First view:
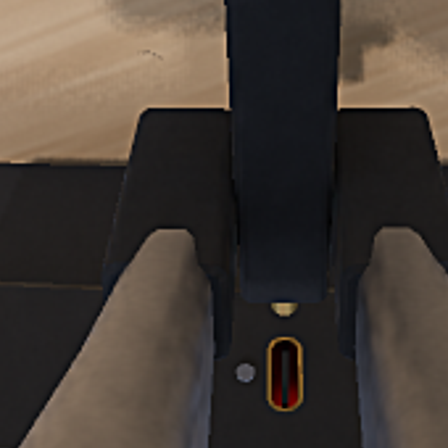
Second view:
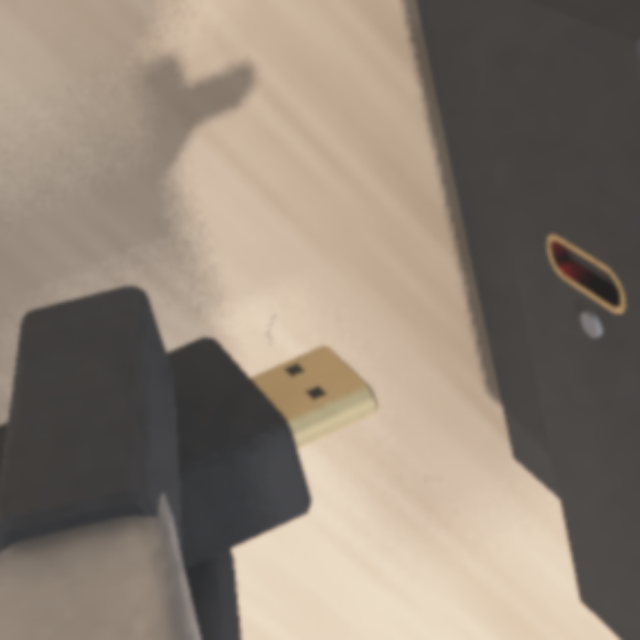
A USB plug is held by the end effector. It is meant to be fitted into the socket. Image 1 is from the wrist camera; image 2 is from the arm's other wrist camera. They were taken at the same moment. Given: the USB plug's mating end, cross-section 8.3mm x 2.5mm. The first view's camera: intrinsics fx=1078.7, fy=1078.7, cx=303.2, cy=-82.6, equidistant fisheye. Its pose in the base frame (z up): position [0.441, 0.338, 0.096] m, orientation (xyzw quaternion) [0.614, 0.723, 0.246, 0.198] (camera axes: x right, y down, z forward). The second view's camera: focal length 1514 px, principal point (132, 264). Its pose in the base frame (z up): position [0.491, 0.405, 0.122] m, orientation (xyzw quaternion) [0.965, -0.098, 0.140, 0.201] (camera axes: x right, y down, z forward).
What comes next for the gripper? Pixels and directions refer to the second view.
It's lined up and straight, so guide it straight in.
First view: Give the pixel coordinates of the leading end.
(284, 280)
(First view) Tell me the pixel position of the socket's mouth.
(284, 373)
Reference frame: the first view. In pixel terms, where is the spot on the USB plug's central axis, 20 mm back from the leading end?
(283, 145)
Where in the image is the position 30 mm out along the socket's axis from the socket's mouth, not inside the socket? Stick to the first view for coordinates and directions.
(283, 210)
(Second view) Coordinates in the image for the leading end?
(351, 377)
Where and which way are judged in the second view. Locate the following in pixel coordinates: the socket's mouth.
(585, 273)
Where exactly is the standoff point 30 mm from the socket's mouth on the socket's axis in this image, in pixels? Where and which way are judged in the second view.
(204, 443)
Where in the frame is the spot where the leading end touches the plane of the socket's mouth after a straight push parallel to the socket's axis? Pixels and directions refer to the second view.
(584, 272)
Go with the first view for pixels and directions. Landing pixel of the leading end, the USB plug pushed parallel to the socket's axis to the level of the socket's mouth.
(284, 373)
